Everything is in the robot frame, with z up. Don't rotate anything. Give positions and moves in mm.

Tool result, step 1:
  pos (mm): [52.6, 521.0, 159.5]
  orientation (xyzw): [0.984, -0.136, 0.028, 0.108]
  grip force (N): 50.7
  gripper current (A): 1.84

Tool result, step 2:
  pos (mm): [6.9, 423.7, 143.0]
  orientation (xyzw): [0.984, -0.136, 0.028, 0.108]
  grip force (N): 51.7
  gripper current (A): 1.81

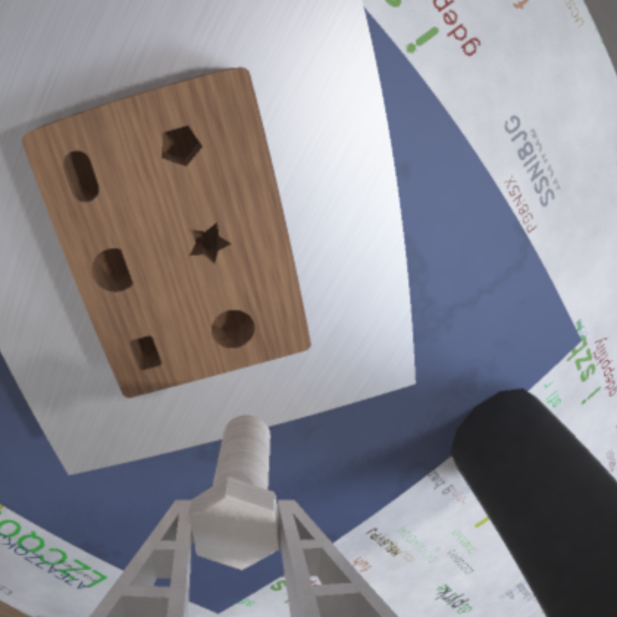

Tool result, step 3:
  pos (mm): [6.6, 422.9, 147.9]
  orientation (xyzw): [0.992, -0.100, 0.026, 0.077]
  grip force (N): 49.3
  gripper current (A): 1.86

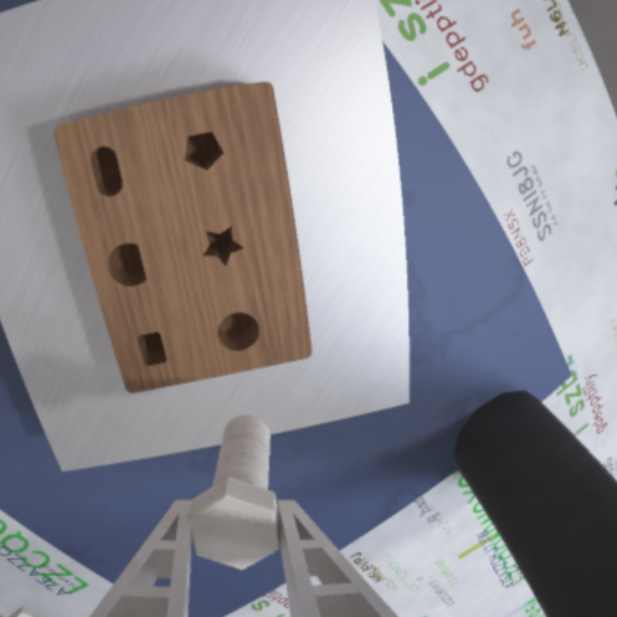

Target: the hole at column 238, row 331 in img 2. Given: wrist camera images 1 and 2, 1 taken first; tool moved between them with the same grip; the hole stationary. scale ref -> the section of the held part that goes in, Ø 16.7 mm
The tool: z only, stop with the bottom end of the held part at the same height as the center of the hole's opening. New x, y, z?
[6.6, 422.9, 110.6]
